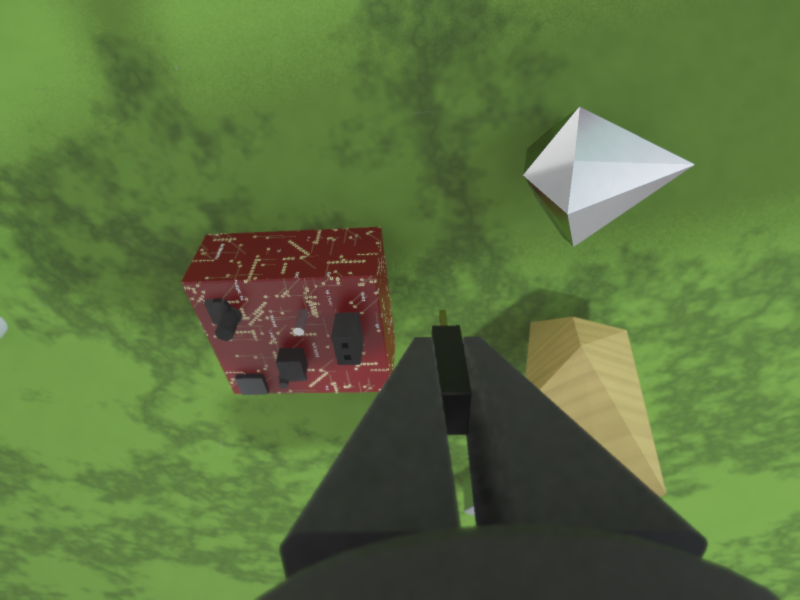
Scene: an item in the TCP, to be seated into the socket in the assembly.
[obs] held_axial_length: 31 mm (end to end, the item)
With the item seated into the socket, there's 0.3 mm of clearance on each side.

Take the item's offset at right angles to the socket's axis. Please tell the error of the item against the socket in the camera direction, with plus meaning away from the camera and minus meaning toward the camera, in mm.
-25 mm
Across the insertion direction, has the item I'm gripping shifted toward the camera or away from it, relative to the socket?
It has shifted toward the camera.
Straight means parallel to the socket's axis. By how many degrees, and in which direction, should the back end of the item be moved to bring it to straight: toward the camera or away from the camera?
10°, away from the camera
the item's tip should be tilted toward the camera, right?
yes
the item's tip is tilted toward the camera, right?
no
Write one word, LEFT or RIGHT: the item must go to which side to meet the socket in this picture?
LEFT
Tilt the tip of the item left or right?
Right
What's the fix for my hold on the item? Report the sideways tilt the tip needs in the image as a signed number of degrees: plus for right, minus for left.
2°
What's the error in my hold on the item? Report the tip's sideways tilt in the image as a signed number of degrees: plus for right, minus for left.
-2°
